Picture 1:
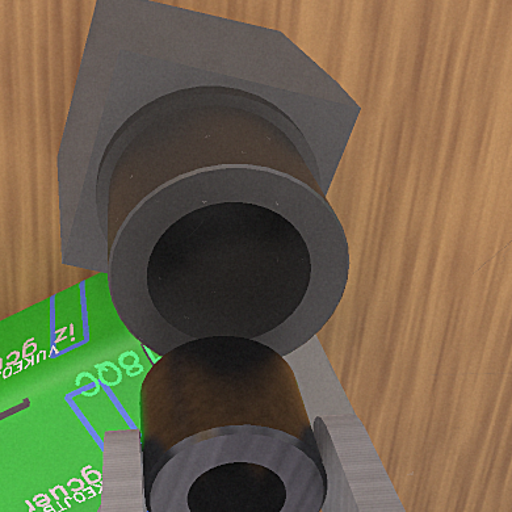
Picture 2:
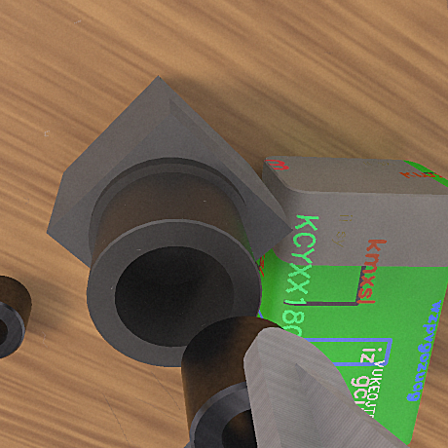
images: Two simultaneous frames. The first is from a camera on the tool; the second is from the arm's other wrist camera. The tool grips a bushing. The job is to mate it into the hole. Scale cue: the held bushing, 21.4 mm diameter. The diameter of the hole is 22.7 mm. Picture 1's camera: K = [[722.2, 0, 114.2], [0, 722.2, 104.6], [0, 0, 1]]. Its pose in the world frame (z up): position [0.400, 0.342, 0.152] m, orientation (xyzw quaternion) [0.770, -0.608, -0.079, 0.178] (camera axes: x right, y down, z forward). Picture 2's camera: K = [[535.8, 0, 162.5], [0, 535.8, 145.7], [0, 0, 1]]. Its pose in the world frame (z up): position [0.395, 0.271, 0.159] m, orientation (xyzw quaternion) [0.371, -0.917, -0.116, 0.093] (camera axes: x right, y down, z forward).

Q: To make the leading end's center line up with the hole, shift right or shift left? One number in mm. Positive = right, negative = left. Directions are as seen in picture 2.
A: -10.2

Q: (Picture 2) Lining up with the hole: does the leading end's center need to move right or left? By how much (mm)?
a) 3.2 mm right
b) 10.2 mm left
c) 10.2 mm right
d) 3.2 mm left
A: b

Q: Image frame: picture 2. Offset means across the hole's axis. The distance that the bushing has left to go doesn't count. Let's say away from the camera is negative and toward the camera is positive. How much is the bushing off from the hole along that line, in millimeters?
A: -10.4 mm

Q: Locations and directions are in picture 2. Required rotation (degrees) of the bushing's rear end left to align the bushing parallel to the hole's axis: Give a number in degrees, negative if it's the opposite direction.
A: +2

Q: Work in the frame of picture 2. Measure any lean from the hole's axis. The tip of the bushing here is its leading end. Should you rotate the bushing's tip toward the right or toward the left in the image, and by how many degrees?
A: Toward the right, 2°
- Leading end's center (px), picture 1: (218, 398)
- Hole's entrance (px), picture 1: (228, 275)
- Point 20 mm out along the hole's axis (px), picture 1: (256, 377)
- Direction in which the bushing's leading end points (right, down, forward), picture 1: [-0.01, -0.40, 0.92]
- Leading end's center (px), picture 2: (239, 364)
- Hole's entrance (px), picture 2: (174, 298)
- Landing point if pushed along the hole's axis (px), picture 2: (233, 335)
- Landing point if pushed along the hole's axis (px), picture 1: (211, 360)

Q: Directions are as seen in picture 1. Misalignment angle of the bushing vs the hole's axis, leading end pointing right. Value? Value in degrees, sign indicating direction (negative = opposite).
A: +1
